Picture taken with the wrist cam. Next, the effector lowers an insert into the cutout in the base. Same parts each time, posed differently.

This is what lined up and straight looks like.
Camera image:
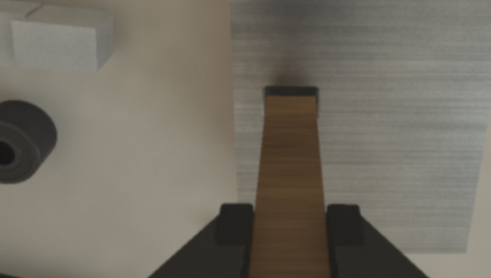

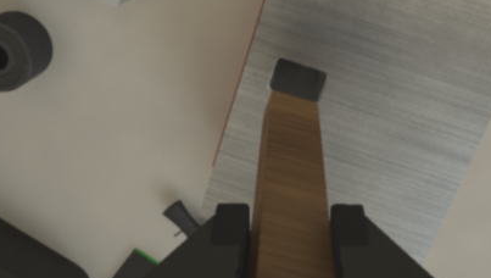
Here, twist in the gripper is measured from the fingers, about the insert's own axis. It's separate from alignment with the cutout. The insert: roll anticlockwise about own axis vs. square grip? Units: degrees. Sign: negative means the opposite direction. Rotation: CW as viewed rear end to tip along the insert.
-18
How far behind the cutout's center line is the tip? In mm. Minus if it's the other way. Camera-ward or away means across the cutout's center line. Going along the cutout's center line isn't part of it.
+4.3
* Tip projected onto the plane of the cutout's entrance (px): (292, 95)

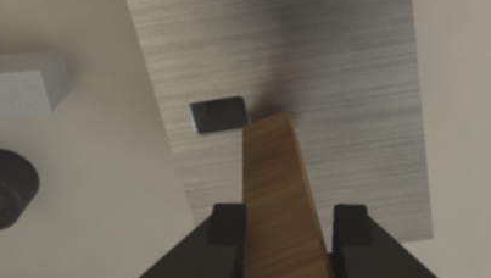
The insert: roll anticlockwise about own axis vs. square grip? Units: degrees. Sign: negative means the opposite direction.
+20
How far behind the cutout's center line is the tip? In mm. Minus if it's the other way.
+0.3
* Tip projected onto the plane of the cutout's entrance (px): (270, 125)

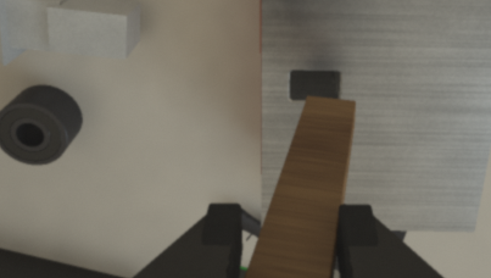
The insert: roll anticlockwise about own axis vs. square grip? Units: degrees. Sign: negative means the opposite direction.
0
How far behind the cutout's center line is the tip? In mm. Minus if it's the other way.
+0.7
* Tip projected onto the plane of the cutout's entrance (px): (327, 87)

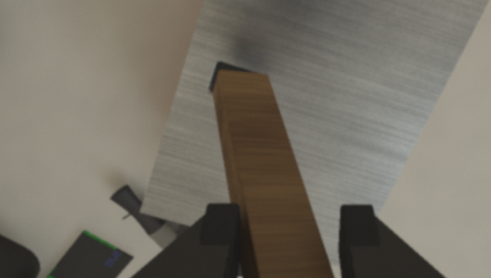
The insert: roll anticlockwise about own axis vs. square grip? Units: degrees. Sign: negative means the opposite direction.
-17
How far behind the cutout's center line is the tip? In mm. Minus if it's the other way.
-4.9
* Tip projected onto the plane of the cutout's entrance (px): (243, 68)

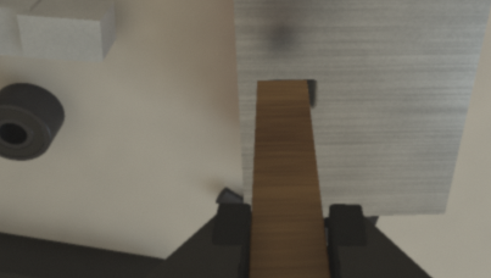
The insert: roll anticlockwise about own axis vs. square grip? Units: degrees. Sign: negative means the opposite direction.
0
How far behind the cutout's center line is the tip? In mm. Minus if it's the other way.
-9.6
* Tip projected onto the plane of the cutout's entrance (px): (281, 65)

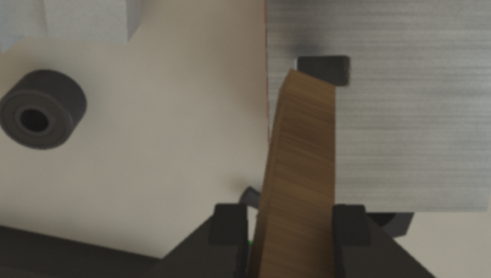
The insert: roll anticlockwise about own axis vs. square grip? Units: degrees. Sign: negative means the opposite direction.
-23
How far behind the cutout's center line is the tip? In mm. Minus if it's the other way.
-1.3
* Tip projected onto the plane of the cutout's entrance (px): (306, 69)
